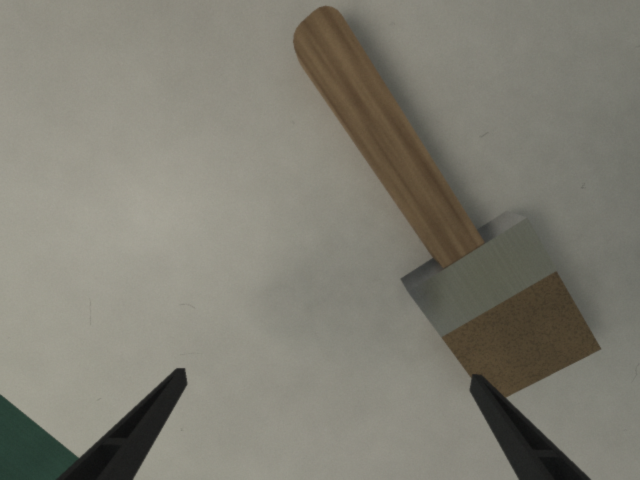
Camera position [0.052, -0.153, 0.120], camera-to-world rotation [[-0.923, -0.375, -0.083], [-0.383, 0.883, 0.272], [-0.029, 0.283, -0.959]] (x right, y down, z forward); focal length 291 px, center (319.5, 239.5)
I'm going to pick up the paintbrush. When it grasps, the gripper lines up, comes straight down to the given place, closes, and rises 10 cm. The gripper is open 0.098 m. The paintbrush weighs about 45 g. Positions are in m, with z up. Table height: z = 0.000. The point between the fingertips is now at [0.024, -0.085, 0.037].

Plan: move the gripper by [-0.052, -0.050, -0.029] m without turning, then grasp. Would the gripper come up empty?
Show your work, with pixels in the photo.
Open fingertips: [371, 276] and [613, 279]
Their height above the table: 0.008 m
Way in: clear.
The fingers overlap it by 0.005 m from their tips.
Width at the pads: 0.049 m
Once gripped, the pads press on it about 15° from head-on.
Weight: about 45 g
Center of mass: [462, 258], 0.013 m horizontally from the middle of where it's gripped
The pads can hold that.
Answer: No.

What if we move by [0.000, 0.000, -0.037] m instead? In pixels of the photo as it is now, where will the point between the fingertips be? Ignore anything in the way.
[327, 321]

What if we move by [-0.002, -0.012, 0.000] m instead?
[346, 355]

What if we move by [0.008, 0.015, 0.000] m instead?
[288, 403]

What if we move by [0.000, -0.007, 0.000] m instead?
[334, 363]

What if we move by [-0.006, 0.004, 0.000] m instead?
[339, 393]
